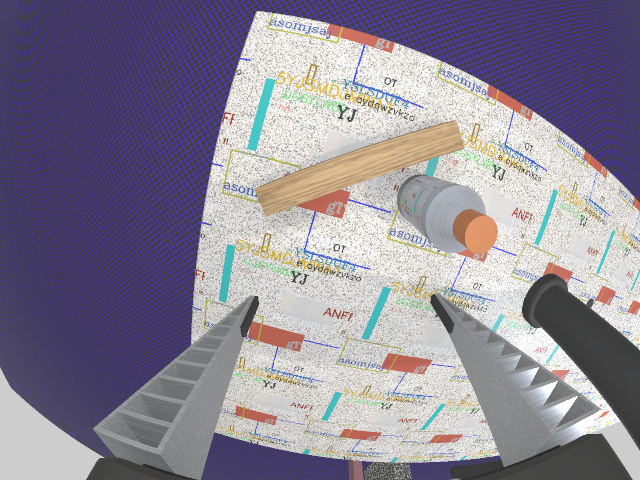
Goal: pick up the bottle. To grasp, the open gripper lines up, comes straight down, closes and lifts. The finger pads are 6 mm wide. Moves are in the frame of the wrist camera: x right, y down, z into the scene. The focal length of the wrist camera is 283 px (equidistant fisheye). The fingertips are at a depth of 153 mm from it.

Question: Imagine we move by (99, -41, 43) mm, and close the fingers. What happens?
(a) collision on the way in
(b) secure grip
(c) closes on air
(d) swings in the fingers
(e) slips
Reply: b
